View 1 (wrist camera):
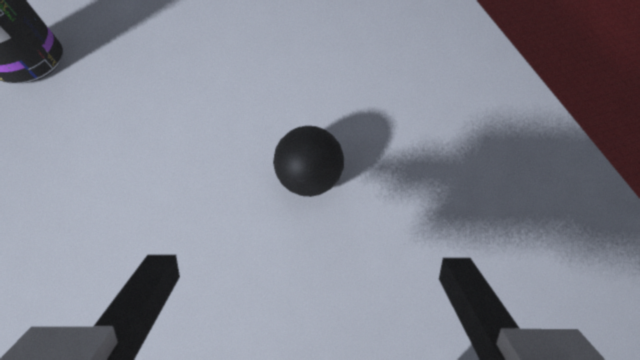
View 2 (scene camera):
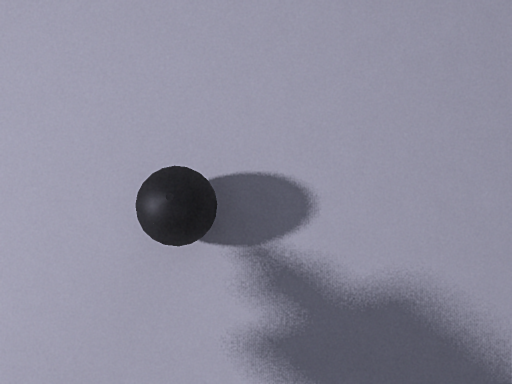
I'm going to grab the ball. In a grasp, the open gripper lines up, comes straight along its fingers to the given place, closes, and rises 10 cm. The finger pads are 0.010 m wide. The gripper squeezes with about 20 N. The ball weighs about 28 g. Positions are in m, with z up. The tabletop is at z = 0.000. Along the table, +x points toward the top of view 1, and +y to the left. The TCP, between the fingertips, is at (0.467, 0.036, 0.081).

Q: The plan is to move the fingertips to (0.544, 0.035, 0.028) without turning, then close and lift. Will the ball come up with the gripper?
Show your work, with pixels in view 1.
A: Open fingertips: (233, 158) and (391, 160)
Their height above the table: 0.028 m
Way in: clear.
The fingers overlap it by 0.017 m from their tips.
Width at the pads: 0.041 m
Once gripped, the pads press on it about 20° from head-on.
Weight: about 28 g
Center of mass: (308, 161)
The pads can hold that.
Answer: Yes.
